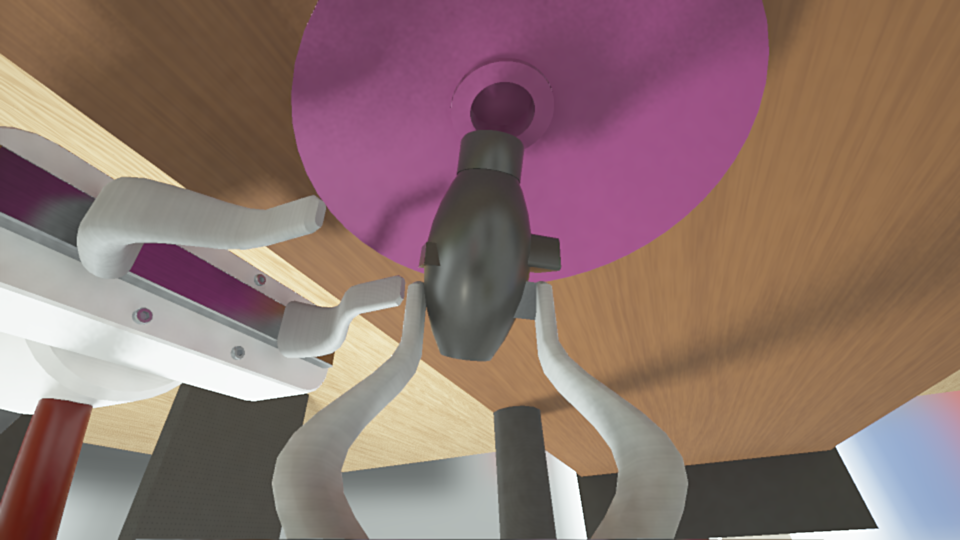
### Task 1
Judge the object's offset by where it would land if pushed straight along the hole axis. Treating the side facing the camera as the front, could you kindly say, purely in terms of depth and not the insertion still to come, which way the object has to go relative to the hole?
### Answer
Toward the front
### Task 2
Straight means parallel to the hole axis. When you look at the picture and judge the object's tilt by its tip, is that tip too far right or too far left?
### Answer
The tip is too far right.
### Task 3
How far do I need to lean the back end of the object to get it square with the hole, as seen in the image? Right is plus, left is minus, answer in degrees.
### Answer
13°
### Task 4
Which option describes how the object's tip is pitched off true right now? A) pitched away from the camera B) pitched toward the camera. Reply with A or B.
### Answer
B
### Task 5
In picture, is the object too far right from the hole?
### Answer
No
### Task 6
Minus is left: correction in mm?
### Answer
4 mm
